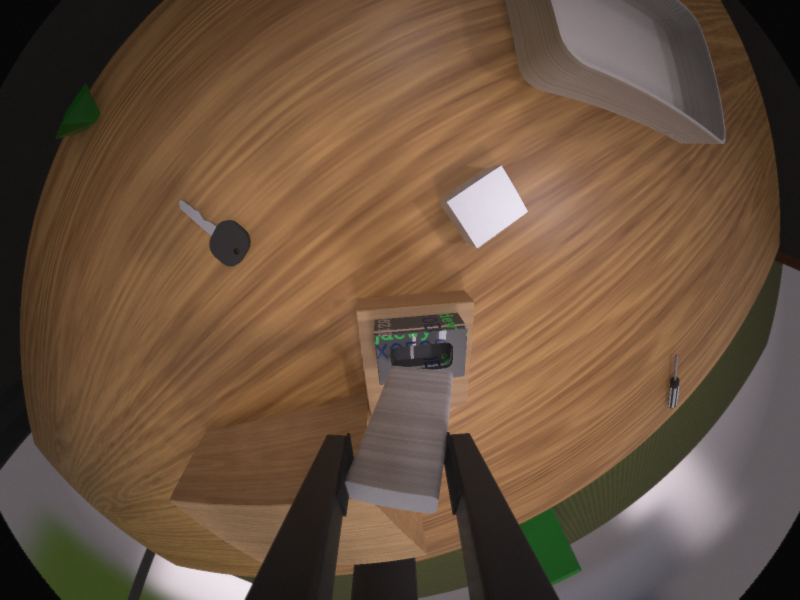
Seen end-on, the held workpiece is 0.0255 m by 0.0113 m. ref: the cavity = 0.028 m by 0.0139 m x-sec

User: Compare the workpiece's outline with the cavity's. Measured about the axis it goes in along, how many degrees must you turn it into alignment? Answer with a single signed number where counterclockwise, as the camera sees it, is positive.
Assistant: +2 degrees

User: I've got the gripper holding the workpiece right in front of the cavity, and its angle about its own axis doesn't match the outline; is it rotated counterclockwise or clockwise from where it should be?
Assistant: It's rotated 2° clockwise from where it should be.

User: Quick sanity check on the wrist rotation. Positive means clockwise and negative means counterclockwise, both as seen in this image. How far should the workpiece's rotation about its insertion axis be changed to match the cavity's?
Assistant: -2°

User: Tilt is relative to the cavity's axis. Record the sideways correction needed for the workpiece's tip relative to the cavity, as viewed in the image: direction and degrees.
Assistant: Left, 17°

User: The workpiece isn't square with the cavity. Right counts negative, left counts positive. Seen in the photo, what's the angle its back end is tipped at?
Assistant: 17°

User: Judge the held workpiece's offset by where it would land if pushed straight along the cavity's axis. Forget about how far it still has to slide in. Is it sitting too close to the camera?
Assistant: No

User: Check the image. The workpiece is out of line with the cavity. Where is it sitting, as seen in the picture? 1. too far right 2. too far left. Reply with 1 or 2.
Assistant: 2
